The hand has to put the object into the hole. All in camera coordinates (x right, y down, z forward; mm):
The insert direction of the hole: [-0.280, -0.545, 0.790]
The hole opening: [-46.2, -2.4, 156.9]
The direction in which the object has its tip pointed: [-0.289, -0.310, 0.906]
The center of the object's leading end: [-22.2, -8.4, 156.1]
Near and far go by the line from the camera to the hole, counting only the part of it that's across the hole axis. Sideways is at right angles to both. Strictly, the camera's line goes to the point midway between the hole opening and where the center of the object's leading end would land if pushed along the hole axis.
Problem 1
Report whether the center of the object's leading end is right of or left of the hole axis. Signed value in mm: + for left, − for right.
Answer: -24.1
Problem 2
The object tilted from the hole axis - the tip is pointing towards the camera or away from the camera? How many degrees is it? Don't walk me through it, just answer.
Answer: Away, 15 degrees
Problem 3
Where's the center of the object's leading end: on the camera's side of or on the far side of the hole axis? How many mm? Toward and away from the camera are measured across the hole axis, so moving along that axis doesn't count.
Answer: Camera's side, 4.2 mm
